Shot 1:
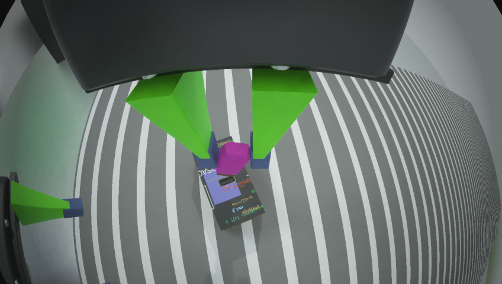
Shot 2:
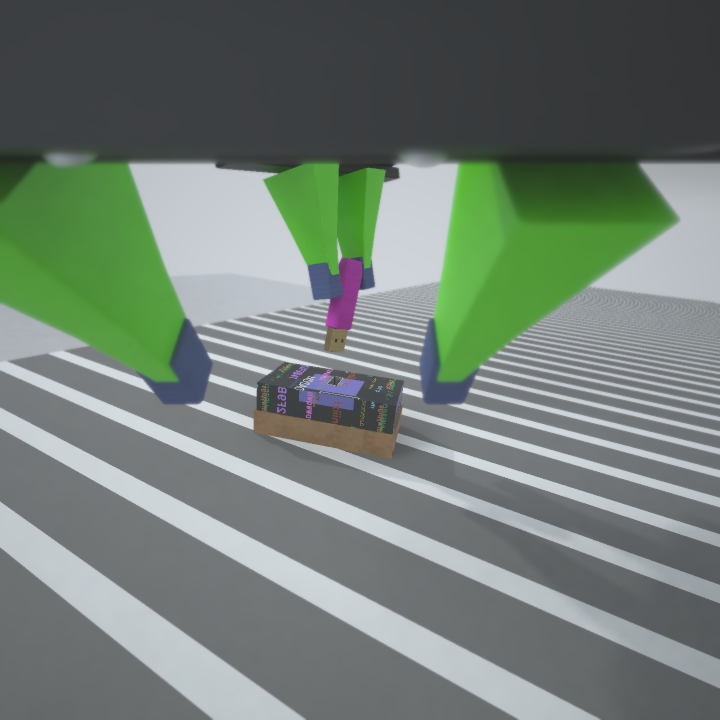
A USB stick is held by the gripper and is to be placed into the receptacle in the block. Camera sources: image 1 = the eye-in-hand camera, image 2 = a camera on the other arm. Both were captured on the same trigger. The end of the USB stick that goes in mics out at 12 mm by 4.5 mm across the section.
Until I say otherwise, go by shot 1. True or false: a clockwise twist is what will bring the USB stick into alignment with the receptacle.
False

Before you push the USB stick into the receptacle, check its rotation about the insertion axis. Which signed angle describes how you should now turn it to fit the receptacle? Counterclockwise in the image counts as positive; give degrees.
+25°

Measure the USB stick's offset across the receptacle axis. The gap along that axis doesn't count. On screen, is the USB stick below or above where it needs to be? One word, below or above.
above

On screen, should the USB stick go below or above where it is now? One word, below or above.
below

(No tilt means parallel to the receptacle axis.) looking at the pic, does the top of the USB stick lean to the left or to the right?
right

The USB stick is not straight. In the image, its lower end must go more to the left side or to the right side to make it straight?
right

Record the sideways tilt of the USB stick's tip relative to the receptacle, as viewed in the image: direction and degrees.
Left, 10°
